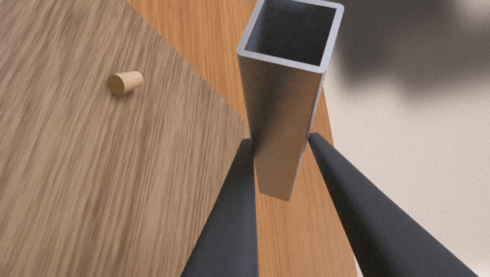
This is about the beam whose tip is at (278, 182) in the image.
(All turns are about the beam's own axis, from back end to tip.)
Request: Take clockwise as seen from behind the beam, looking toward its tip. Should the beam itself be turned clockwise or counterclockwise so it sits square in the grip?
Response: Counterclockwise
